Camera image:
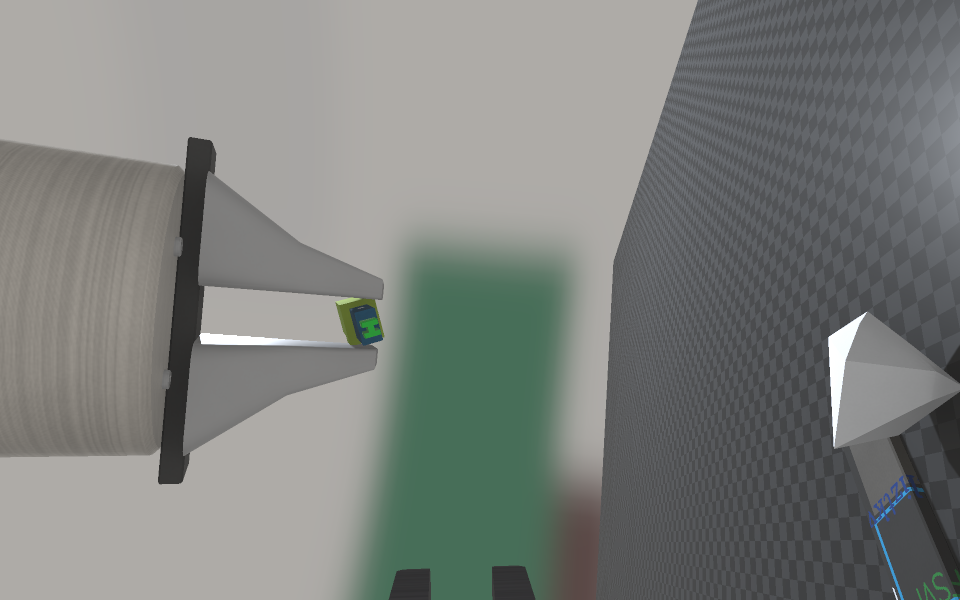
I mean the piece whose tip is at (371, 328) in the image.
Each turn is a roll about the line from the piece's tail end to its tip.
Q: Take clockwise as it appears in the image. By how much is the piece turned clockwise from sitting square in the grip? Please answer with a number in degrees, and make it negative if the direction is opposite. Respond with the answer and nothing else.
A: -19.8

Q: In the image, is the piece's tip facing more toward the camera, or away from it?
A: Toward

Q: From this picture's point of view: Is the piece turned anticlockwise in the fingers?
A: Yes

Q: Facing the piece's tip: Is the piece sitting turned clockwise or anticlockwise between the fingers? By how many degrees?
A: 19.8° anticlockwise

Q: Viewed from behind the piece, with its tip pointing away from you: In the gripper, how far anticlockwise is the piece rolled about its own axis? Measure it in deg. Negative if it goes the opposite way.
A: -19.8
